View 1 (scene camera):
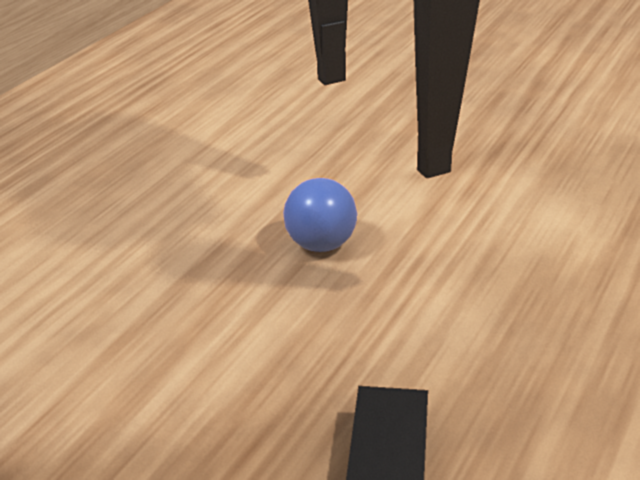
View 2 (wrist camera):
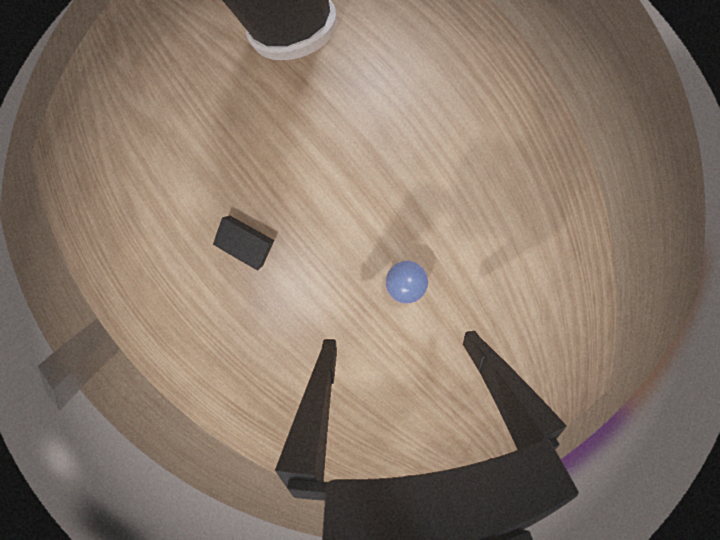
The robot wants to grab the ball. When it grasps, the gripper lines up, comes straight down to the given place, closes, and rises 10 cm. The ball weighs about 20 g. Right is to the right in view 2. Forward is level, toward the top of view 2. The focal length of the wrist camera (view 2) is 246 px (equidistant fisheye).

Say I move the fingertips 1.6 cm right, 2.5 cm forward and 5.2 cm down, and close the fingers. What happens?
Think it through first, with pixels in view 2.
Open fingertips: (357, 289) and (462, 285)
Their height above the table: 2.3 cm
Way in: clear.
The fingers overlap it by 1.7 cm from their tips.
Width at the pads: 3.8 cm
Once gripped, the pads press on it about 10° from head-on.
Weight: about 20 g
Center of mass: (406, 282), 0.5 cm horizontally from the middle of where it's gripped
The pads can hold that.
Answer: It's held firmly, and lifts cleanly.

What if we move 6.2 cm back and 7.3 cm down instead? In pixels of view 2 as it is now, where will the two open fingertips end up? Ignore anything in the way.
(343, 351) and (430, 346)

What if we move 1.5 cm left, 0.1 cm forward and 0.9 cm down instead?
(319, 338) and (444, 333)

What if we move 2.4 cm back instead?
(338, 369) and (457, 360)

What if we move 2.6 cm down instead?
(338, 328) and (453, 322)

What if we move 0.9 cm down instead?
(337, 339) and (459, 332)

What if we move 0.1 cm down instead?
(336, 345) and (463, 337)

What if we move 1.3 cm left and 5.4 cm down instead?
(326, 312) and (431, 308)

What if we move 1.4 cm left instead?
(319, 345) and (448, 339)
